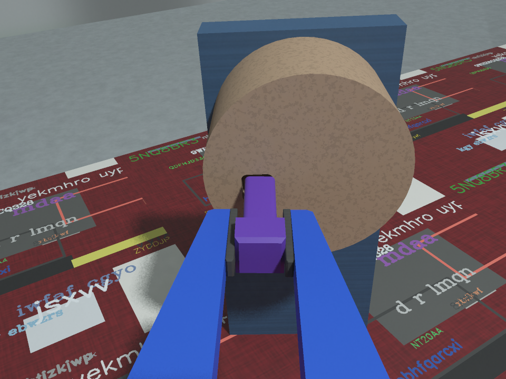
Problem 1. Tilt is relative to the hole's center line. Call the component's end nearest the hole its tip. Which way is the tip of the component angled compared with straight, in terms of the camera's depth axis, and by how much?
Toward the camera, 3.2°
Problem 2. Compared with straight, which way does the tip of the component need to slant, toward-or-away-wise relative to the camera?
Away from the camera
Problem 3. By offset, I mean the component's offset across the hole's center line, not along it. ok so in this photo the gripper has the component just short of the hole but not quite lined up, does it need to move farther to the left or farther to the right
farther to the left
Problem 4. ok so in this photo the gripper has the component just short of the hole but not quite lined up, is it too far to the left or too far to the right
too far to the right
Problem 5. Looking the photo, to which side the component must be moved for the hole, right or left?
Left
